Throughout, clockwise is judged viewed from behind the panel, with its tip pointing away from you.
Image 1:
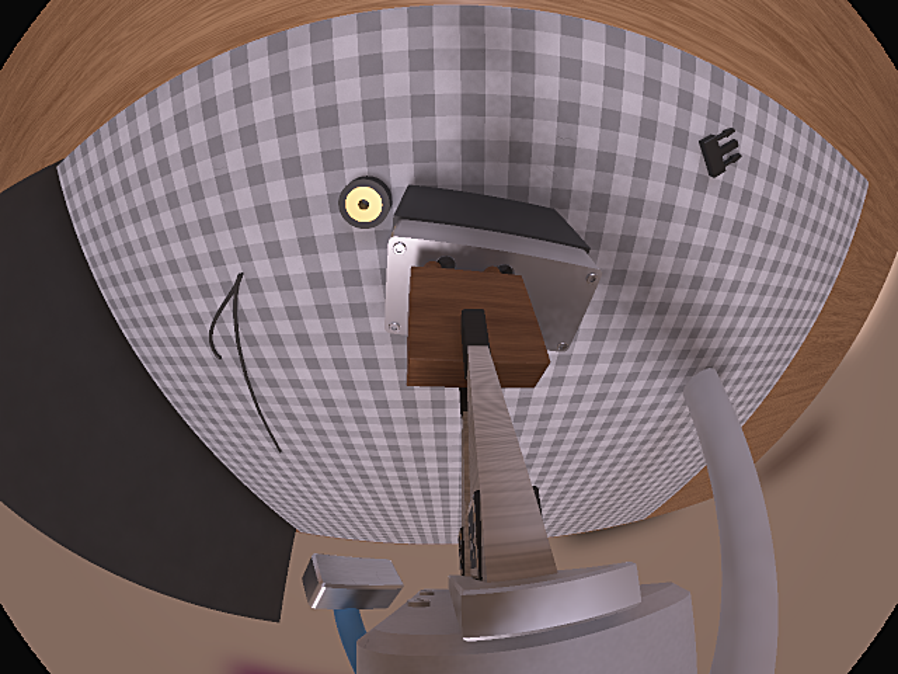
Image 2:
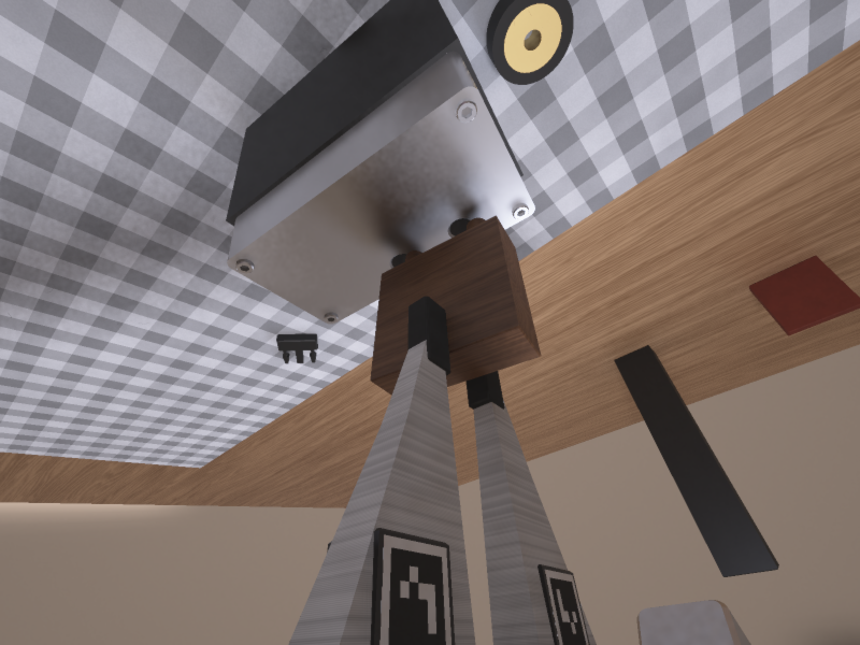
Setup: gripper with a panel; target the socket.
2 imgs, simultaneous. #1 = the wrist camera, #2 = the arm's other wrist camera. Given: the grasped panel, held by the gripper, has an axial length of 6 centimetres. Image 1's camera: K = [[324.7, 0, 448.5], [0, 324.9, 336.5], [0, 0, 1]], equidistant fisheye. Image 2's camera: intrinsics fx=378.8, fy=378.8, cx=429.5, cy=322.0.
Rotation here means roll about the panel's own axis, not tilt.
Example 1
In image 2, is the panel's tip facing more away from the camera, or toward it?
Away

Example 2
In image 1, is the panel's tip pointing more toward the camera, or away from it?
Away

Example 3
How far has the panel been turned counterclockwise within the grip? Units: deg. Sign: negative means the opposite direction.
-7.6
